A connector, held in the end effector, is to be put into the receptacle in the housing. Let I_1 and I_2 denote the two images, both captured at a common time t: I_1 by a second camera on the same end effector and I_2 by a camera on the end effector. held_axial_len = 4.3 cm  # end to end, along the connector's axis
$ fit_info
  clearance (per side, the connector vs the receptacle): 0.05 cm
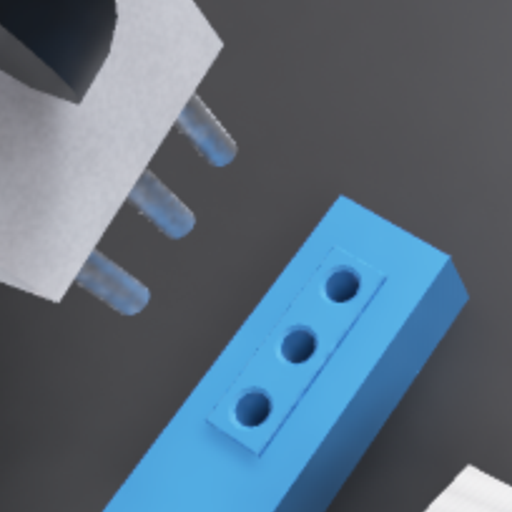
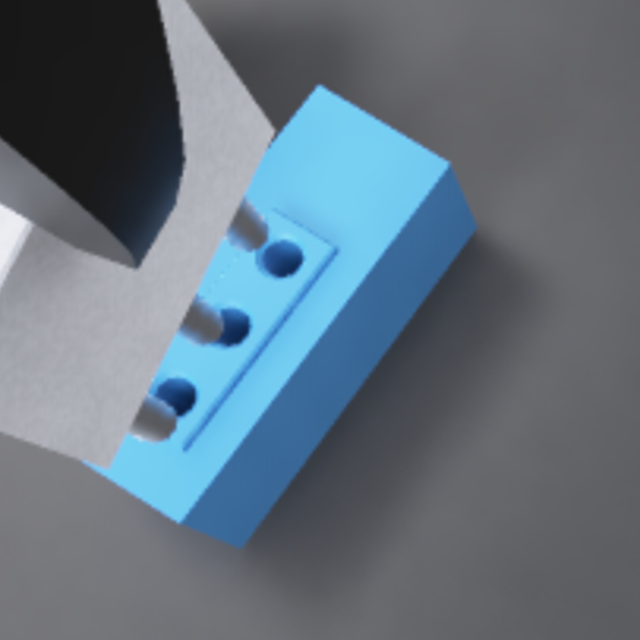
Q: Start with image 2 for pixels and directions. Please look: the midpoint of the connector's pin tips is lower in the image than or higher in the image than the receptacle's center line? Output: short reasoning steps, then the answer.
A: Leading end at [202, 325], receptacle at [228, 324]
Gap along the axis ≈ 25.3 mm
Pushed straight in, it lands at [285, 395]
Its miss has a component of 69.8 px down in the image
Scale that way ≈ 6.99 px/mm
Offset = 69.8 / 6.99 = 10.0 mm
=> Lower
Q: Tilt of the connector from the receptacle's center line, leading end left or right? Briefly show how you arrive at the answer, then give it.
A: Leading end at [202, 325]
10 mm back along its center line: [164, 296]
If it were straight, that would be at [159, 289]
The difference has a component of 5.3 px right
At about 9.88 px/mm, that's 5.3 / 9.88 = 0.5 mm
Its tail end leans asin(0.5 / 10) = 3° that way, so its leading end points left
=> Left
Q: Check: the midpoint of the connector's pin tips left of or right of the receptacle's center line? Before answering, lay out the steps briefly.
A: Leading end at [202, 325], receptacle at [228, 324]
Gap along the axis ≈ 25.3 mm
Pushed straight in, it lands at [285, 395]
Its miss has a component of 64.7 px right
Scale that way ≈ 7.47 px/mm
Offset = 64.7 / 7.47 = 8.7 mm
=> Right
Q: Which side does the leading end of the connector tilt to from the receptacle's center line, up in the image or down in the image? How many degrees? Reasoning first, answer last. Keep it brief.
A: Leading end at [202, 325]
10 mm back along its center line: [164, 296]
If it were straight, that would be at [159, 289]
The difference has a component of 6.6 px down in the image
At about 9.1 px/mm, that's 6.6 / 9.1 = 0.7 mm
Its tail end leans asin(0.7 / 10) = 4° that way, so its leading end points up in the image
=> Up, 4°
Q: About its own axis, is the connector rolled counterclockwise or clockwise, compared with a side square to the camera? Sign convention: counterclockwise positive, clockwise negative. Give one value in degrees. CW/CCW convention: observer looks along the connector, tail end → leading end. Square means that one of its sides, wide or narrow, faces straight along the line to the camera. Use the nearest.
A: +16
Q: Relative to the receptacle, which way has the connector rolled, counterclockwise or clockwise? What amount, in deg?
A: Counterclockwise, 11°
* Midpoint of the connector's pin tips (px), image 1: [178, 223]
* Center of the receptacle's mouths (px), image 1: [296, 345]
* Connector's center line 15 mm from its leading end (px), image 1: [114, 163]
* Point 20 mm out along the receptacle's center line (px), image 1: [246, 303]
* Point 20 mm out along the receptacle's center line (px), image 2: [156, 261]
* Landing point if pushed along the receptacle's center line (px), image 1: [251, 288]
